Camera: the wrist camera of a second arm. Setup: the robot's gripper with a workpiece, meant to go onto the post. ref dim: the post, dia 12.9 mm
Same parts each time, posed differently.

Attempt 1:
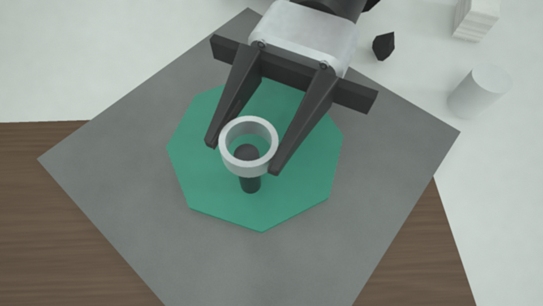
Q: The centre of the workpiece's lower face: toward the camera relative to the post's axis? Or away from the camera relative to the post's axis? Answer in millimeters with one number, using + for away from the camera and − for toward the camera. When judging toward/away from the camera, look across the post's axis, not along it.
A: 0.6
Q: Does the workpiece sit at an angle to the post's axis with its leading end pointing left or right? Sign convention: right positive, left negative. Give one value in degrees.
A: -1
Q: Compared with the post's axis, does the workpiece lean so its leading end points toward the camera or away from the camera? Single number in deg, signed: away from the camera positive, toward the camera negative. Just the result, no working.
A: -1
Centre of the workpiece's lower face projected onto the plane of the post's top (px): x=249, y=153

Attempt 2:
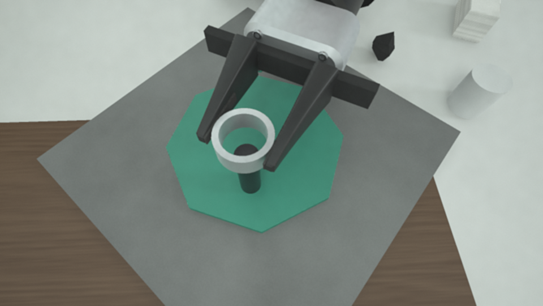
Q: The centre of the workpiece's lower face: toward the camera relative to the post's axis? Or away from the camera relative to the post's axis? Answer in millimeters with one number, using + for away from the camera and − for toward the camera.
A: 0.0
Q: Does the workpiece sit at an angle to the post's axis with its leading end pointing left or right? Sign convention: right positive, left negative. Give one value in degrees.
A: 0
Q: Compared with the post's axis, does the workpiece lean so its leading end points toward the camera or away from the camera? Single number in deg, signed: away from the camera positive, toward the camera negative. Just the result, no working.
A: 0
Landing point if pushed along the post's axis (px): x=246, y=154

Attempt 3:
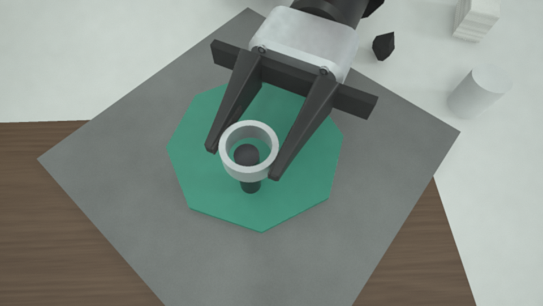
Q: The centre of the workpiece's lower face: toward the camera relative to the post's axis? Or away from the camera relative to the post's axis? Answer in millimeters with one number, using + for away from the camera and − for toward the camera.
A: -1.4
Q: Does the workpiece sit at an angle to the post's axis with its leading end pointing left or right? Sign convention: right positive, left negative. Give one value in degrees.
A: 0
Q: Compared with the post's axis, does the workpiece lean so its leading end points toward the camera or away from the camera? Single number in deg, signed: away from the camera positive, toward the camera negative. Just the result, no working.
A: 0
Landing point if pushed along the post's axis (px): x=250, y=156

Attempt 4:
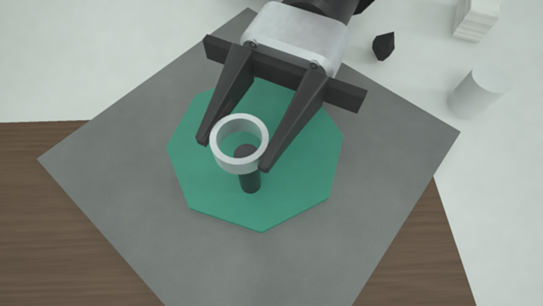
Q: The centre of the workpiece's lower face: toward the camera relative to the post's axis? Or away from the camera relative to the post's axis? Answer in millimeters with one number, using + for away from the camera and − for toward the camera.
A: 3.3
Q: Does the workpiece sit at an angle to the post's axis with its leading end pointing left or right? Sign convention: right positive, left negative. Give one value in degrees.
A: 0
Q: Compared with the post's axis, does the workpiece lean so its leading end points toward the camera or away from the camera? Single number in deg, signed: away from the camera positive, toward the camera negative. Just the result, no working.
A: 0
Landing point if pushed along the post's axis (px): x=241, y=149

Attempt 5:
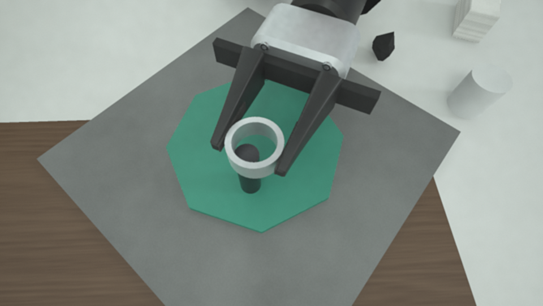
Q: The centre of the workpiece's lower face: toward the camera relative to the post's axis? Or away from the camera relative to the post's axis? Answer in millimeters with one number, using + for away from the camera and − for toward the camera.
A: 0.1
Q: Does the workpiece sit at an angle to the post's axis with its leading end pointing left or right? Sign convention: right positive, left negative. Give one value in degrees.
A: 1
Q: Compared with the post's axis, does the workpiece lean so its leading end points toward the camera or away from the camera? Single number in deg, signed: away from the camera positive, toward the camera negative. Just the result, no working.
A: -1
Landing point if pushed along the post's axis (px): x=256, y=153

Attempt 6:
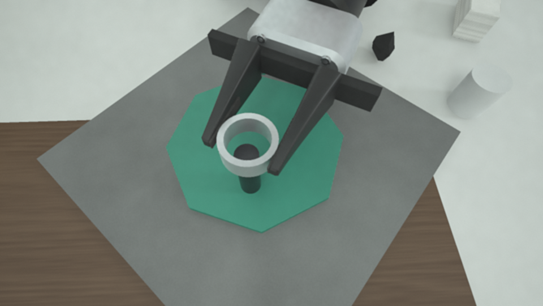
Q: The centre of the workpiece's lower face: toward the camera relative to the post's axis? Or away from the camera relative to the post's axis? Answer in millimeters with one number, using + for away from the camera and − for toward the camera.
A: -0.8
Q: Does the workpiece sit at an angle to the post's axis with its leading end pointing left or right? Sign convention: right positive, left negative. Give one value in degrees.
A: 0
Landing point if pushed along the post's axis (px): x=249, y=155
